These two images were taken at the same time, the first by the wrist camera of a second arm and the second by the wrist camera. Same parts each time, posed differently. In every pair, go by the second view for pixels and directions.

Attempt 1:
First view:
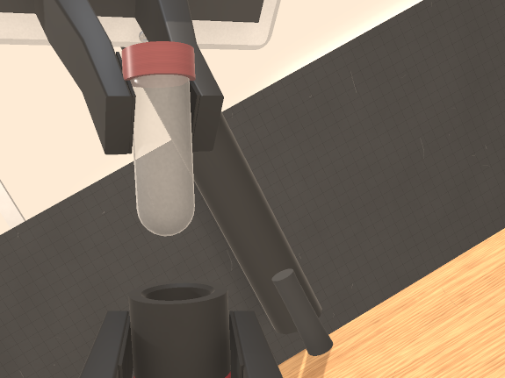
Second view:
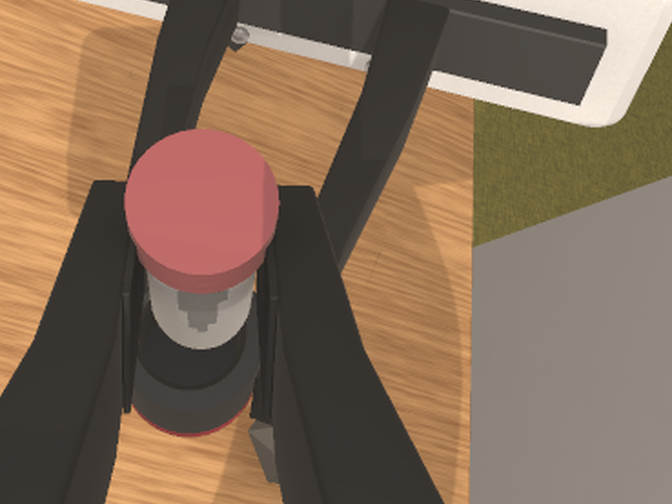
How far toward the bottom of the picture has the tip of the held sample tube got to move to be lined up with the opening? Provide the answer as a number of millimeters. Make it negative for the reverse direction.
-1
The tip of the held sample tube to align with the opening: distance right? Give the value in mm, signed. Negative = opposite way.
-2
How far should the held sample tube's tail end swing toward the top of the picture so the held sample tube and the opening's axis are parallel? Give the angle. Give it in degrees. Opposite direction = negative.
0
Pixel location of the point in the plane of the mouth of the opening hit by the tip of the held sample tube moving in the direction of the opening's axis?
(200, 334)

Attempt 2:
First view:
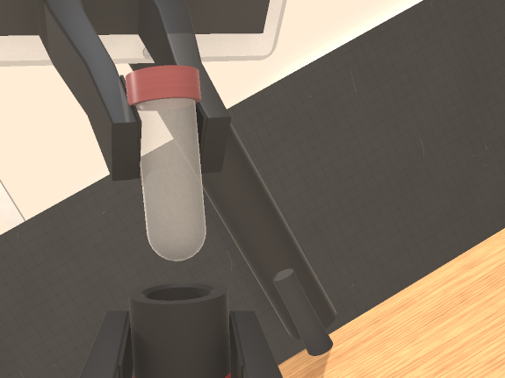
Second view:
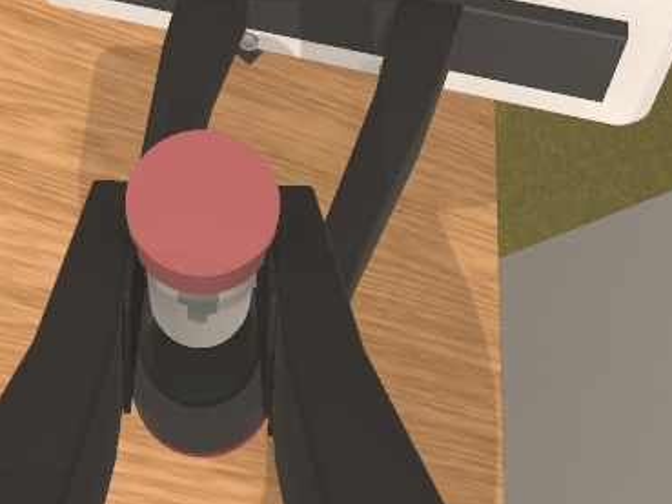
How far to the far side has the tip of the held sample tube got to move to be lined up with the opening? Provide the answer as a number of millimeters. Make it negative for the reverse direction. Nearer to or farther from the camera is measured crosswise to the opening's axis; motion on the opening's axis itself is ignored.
-3
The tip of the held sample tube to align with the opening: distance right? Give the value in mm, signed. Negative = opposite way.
0
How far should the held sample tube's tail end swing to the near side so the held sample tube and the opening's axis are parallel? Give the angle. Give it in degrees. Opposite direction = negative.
-1
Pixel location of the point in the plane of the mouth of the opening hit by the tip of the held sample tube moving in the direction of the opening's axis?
(201, 324)

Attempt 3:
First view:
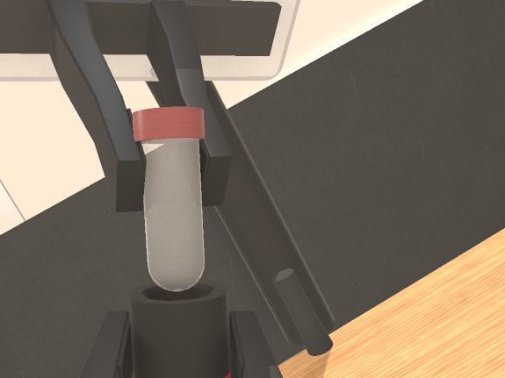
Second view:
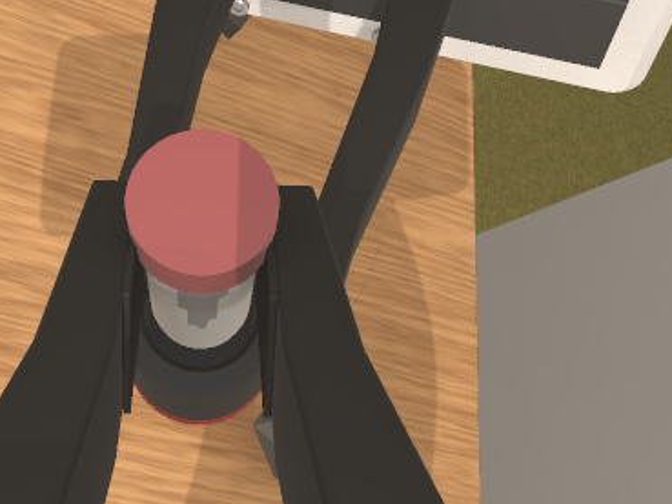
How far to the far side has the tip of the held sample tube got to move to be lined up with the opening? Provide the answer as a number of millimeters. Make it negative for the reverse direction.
0
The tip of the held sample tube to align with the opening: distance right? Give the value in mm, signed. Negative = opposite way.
0
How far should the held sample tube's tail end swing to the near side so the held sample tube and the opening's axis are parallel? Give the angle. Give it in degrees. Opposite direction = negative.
0
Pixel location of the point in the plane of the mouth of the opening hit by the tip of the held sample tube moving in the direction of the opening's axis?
(200, 309)

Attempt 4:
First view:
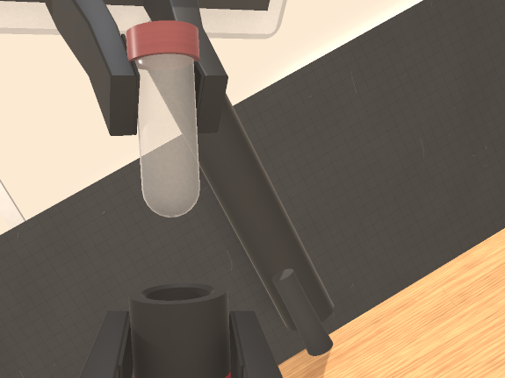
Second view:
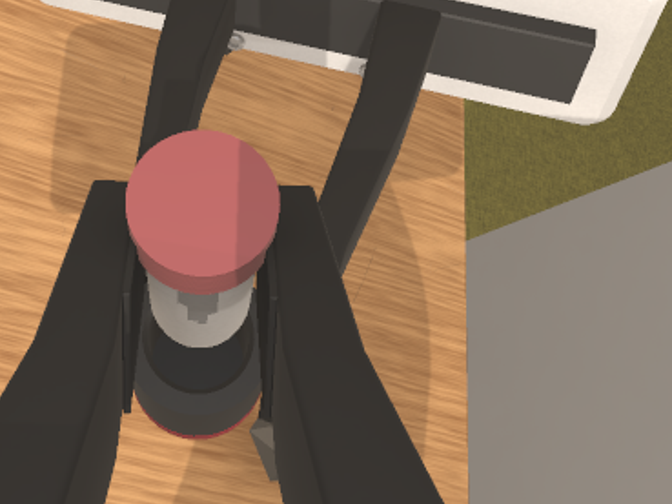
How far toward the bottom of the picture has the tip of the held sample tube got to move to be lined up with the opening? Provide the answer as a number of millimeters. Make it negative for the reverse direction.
-1
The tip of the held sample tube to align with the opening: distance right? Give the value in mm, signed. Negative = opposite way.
0
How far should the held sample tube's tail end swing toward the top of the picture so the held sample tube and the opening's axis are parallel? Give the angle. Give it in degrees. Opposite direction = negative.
0
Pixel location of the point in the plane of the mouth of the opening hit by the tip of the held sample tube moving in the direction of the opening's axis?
(198, 339)

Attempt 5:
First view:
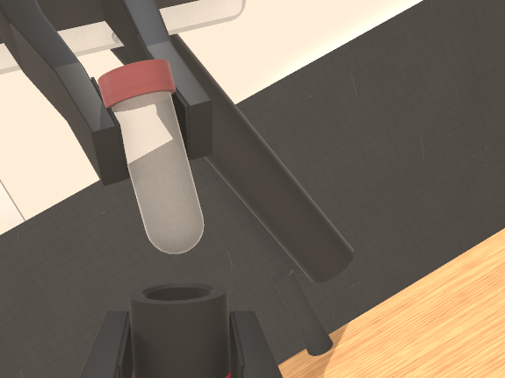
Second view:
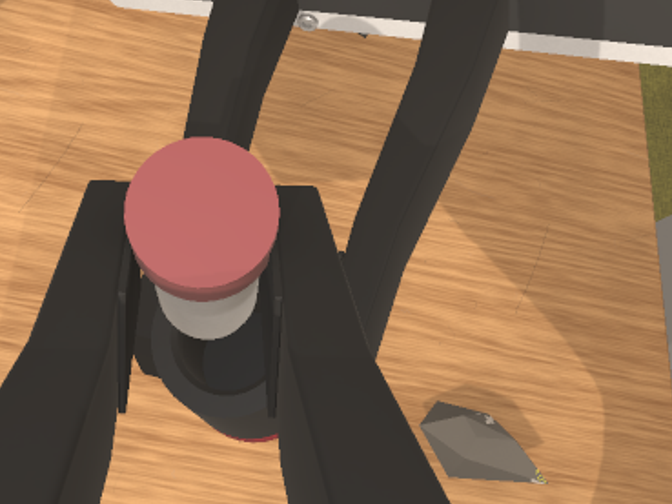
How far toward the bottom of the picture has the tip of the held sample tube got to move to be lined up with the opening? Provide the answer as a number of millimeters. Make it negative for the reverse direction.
3
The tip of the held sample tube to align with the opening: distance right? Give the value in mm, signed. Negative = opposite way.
1
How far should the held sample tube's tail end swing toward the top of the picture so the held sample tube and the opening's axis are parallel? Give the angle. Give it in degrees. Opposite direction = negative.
3
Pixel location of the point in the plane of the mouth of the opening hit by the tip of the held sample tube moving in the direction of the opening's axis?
(222, 315)

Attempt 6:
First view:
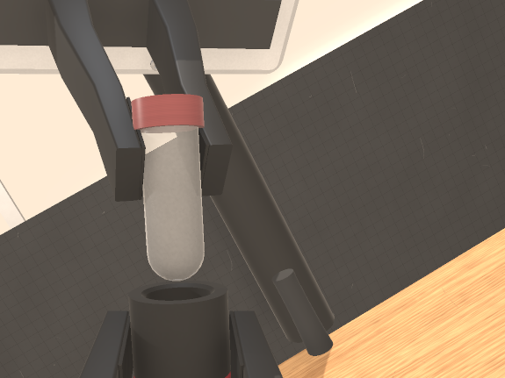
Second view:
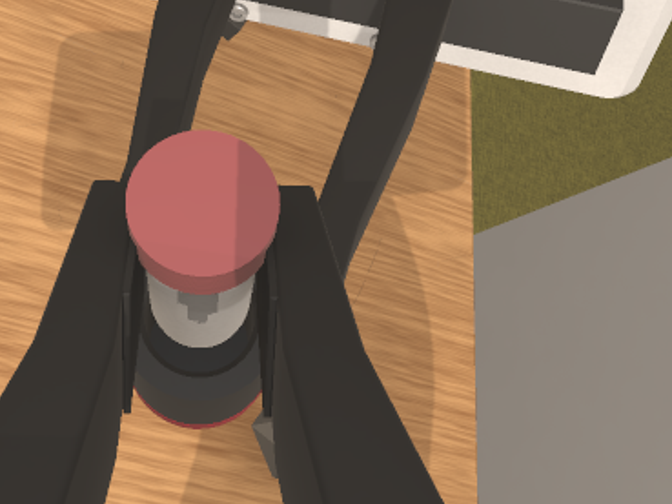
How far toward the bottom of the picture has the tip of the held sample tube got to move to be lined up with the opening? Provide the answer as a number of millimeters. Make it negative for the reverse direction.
0
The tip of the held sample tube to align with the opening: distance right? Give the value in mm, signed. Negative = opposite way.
0
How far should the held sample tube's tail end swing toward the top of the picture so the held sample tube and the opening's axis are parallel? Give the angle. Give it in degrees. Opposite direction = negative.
0
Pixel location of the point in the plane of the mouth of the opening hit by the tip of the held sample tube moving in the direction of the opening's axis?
(199, 313)
